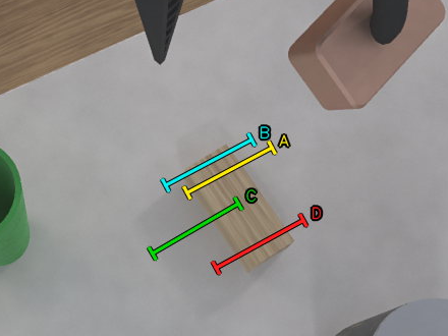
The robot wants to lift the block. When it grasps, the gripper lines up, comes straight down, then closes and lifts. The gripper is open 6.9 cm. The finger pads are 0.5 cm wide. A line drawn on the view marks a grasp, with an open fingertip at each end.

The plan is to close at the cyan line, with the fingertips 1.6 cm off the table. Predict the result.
It's held firmly, and lifts cleanly.
